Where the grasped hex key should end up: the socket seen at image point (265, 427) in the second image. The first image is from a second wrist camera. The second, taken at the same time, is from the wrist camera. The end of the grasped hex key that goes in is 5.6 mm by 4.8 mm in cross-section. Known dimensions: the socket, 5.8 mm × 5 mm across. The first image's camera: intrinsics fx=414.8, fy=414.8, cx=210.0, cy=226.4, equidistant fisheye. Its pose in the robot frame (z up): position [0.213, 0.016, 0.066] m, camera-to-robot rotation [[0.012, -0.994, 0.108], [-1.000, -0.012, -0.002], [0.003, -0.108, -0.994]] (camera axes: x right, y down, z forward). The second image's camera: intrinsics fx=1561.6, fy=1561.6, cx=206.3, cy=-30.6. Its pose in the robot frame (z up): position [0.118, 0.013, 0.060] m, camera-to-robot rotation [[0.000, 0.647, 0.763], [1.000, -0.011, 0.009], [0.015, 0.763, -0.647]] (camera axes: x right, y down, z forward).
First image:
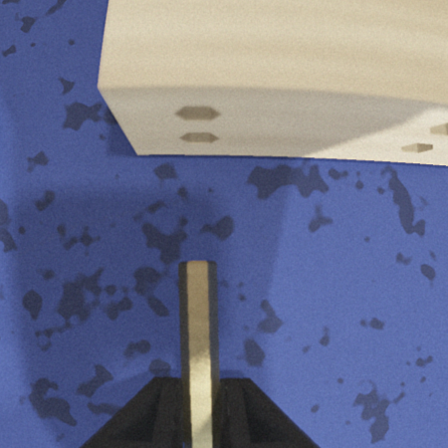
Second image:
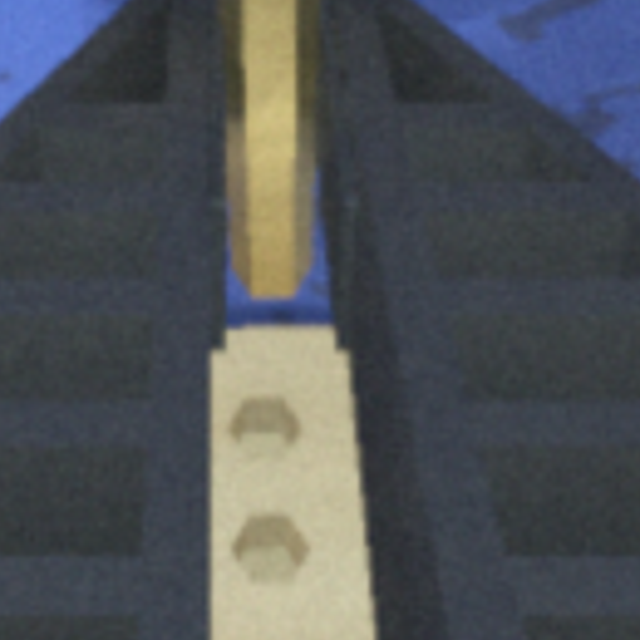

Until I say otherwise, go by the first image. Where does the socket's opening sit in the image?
(199, 138)
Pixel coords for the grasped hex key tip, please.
(197, 261)
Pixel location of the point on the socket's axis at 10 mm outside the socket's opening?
(198, 208)
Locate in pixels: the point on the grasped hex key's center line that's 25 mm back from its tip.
(202, 428)
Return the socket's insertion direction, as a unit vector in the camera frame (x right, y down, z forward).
[0.01, -0.99, 0.11]
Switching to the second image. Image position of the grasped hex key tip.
(271, 269)
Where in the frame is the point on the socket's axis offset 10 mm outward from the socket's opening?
(269, 368)
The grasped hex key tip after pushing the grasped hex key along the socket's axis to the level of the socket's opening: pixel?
(264, 379)
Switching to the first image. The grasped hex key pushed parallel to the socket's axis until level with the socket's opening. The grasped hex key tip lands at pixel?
(199, 146)
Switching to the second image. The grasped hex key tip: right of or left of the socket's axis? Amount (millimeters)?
left, 0.3 mm
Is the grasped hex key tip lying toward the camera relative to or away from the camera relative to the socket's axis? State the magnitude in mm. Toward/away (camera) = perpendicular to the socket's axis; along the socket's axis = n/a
away, 4.0 mm
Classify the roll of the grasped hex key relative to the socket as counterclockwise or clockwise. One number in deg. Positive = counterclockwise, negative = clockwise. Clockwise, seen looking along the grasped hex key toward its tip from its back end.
-1
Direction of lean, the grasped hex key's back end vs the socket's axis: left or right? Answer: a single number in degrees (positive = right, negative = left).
-2
